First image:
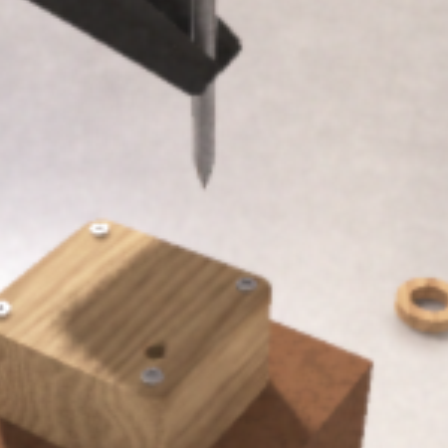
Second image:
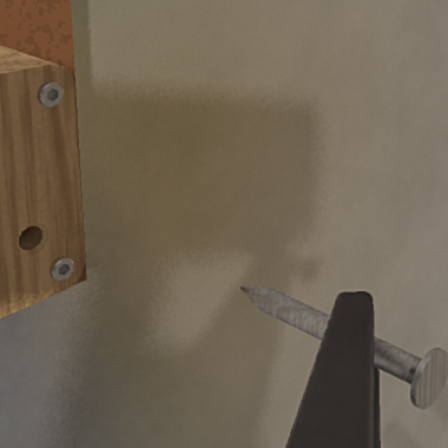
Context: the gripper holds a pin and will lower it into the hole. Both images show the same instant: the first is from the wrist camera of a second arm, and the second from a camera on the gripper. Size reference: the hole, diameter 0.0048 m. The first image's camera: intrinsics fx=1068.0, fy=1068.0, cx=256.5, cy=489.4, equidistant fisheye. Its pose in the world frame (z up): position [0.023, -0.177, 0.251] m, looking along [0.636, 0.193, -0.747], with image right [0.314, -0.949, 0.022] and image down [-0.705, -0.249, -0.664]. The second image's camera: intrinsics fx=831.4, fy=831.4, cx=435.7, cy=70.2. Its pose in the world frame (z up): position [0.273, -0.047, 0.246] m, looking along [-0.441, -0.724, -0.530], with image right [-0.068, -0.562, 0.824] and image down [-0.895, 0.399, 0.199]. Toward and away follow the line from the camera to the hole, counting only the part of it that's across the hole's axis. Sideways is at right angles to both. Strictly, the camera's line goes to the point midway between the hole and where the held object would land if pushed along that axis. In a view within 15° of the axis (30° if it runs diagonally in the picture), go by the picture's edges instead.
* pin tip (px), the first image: (204, 188)
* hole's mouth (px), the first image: (155, 349)
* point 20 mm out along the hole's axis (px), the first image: (151, 273)
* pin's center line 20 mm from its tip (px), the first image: (203, 89)
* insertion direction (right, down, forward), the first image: [-0.02, 0.66, 0.75]
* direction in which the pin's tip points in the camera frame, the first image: [-0.02, 0.66, 0.75]
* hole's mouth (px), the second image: (33, 239)
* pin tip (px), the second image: (241, 287)
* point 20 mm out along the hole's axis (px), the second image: (96, 273)
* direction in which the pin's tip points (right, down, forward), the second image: [-0.82, -0.20, 0.53]
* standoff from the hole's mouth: 43.8 mm
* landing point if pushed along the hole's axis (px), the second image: (90, 214)
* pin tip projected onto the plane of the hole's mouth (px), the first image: (206, 368)
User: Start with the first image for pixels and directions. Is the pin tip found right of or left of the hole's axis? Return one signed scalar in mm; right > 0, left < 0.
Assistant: 10.5
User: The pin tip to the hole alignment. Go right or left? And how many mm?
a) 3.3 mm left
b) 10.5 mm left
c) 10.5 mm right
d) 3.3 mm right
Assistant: b
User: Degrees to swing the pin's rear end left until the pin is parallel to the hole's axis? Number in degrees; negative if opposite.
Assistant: 0
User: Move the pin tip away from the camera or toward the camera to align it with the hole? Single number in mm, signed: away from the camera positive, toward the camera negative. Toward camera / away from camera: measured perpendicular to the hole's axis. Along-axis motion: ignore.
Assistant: 6.6
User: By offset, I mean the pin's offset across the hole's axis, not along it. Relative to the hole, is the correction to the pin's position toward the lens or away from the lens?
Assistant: Away from the lens
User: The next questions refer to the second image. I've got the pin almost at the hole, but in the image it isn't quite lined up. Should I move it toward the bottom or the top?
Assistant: bottom
